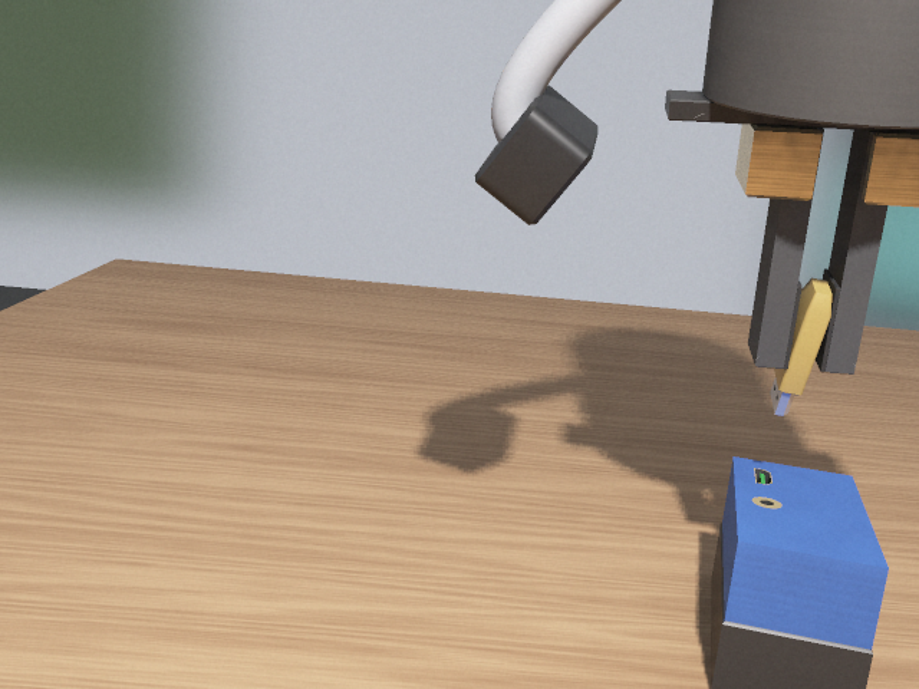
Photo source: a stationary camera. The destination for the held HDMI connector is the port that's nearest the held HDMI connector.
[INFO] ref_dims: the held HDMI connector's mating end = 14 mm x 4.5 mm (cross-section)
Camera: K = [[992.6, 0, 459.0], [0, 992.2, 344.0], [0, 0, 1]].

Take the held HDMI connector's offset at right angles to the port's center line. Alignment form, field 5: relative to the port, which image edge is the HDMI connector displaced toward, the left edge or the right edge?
Right edge
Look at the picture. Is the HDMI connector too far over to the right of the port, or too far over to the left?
right
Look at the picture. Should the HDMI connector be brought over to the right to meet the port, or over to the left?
left
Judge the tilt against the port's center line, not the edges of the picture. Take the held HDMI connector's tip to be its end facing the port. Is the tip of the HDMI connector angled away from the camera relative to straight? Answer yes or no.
yes
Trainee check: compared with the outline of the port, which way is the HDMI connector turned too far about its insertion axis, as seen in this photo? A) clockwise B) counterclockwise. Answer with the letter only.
B
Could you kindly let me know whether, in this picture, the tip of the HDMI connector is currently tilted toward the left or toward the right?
The tip is tilted toward the left.
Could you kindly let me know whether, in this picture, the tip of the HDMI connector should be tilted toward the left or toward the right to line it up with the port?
The tip should be tilted toward the right.
